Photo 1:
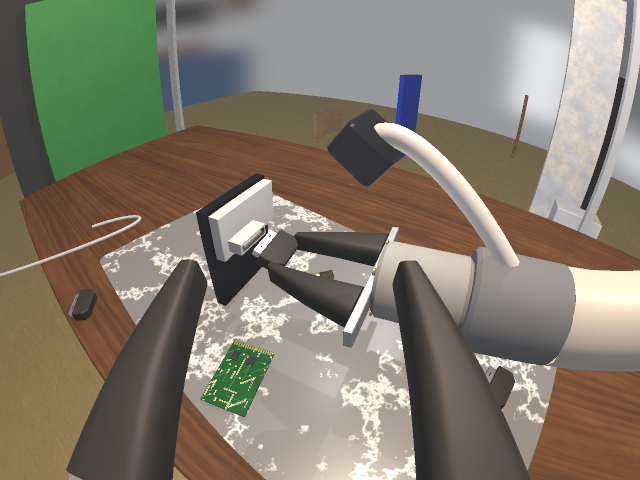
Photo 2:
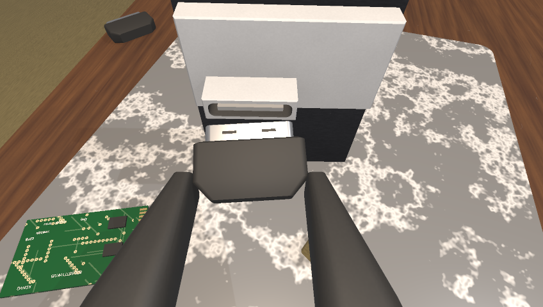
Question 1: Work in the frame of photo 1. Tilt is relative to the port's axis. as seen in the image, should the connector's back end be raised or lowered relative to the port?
it should be raised.
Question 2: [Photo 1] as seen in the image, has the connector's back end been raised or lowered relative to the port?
it's been lowered.
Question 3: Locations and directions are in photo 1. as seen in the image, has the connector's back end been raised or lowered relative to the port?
it's been lowered.
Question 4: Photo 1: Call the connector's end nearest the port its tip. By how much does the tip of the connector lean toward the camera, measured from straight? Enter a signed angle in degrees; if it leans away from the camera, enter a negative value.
16°
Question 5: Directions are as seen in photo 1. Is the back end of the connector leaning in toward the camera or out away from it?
away
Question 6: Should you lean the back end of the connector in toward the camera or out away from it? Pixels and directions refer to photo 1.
toward
